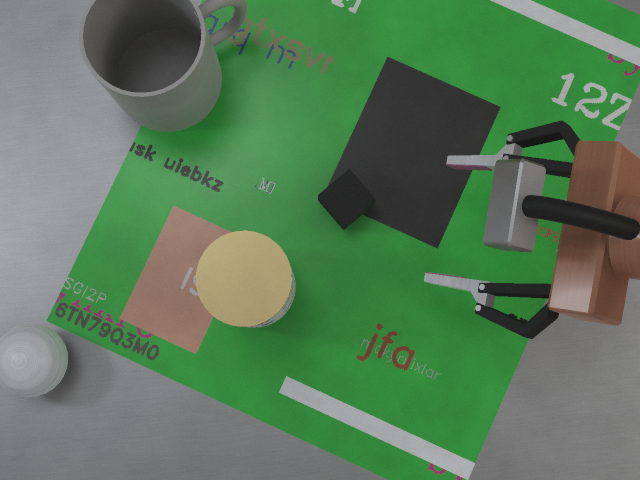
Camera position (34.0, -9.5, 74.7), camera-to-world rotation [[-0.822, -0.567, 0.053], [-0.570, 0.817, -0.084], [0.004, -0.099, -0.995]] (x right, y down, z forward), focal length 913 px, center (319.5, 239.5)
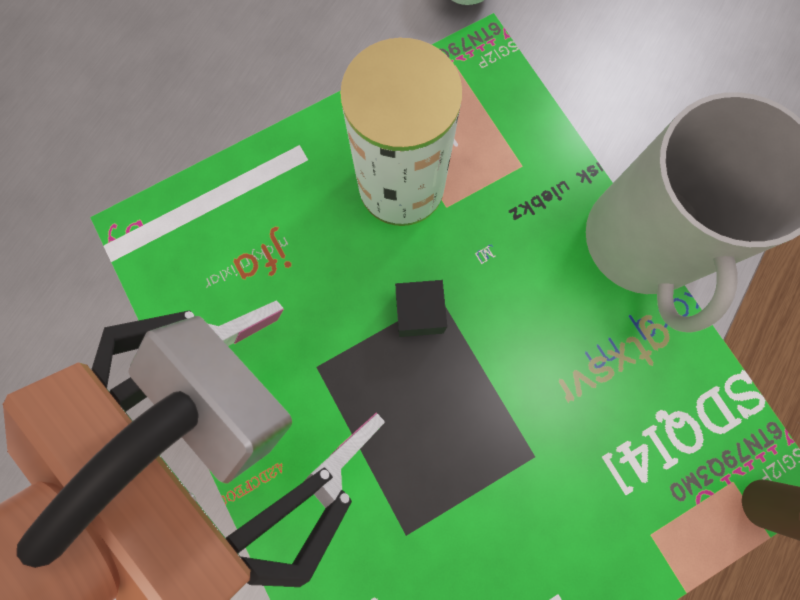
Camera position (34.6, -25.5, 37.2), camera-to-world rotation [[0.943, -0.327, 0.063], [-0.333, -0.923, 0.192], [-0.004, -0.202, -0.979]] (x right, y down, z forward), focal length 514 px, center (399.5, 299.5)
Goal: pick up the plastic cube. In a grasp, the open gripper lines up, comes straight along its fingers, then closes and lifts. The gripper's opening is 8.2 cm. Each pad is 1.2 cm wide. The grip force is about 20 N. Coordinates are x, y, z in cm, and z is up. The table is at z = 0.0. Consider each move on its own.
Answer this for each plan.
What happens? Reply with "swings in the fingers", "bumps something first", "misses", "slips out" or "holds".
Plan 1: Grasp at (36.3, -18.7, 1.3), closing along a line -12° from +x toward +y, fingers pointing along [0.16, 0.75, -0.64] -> holds
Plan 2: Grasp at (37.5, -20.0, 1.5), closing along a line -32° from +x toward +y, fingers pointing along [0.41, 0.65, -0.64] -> holds
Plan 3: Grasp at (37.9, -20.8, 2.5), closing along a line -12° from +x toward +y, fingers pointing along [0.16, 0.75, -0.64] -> holds
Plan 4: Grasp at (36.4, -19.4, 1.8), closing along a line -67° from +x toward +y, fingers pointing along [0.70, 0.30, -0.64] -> slips out
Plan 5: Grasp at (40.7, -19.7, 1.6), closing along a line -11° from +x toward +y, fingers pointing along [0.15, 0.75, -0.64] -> bumps something first
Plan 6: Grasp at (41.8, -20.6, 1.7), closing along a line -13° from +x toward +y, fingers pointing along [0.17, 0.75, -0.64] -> bumps something first
